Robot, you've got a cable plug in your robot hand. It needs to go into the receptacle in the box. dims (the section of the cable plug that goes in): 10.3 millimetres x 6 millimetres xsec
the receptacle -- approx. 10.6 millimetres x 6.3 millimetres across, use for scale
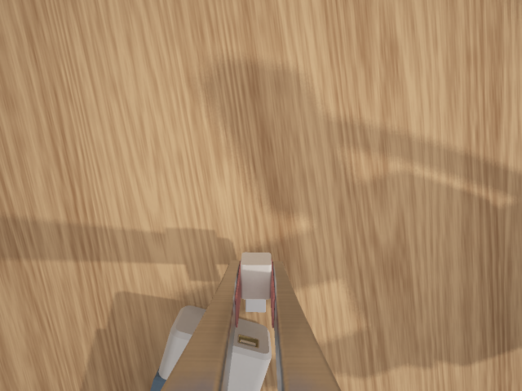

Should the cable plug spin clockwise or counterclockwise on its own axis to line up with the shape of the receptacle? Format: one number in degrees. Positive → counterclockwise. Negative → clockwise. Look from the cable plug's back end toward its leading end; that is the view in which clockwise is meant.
0.0
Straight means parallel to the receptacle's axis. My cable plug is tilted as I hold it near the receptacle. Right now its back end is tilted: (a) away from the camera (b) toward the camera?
b
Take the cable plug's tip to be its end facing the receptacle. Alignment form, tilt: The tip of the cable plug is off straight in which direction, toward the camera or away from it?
The tip is off straight by 14.8° away from the camera.
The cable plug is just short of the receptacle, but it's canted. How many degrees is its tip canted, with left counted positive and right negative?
-14.0°
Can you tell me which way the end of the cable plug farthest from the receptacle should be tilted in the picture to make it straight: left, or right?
Right
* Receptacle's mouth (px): (248, 341)
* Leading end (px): (255, 308)
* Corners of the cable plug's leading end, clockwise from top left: (246, 304), (265, 304), (265, 312), (245, 312)
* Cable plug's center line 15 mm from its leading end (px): (256, 283)
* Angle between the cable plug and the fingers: 90.0°
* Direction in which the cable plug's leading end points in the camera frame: [-0.02, 0.95, 0.32]
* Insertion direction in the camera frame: [-0.30, 0.95, 0.11]
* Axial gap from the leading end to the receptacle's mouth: 18.4 mm
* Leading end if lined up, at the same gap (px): (258, 309)
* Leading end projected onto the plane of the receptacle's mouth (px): (245, 339)
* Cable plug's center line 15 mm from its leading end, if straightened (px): (264, 281)
